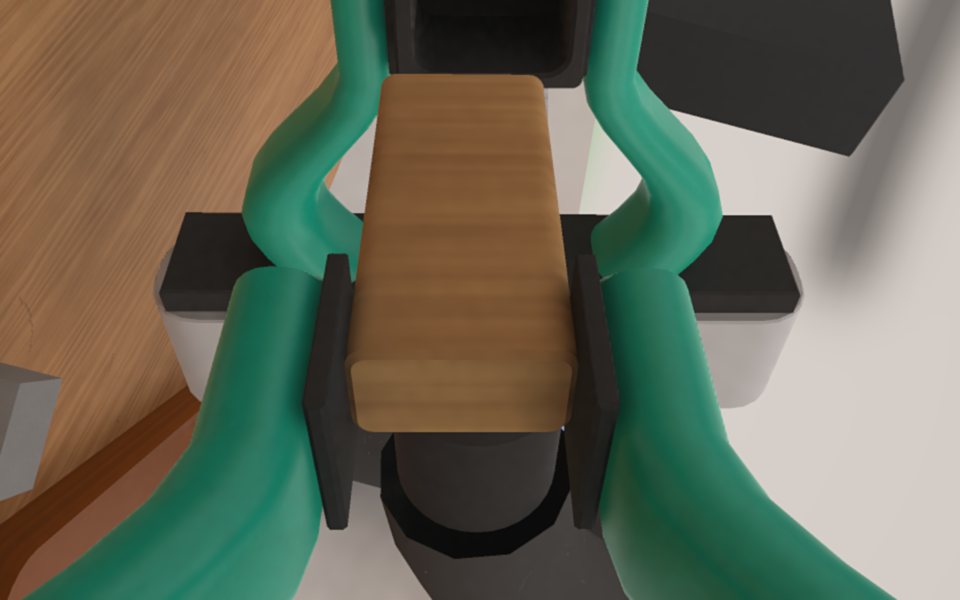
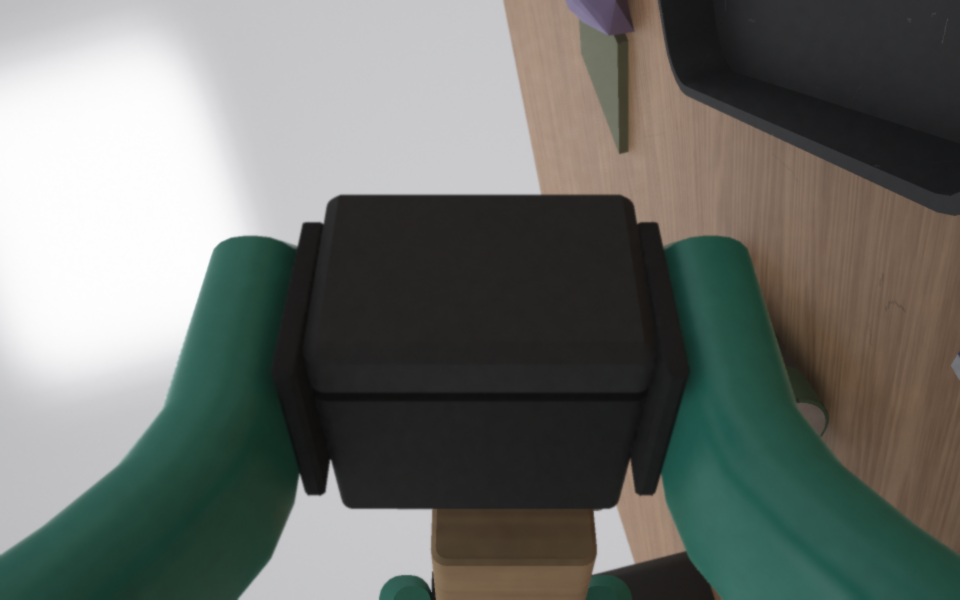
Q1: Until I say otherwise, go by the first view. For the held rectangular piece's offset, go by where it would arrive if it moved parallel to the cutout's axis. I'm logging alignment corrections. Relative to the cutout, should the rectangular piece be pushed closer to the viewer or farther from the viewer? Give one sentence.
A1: It should be pushed closer to the viewer.

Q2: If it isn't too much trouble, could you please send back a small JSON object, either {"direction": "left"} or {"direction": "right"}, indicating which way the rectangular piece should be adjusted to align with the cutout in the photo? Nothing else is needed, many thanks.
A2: {"direction": "right"}
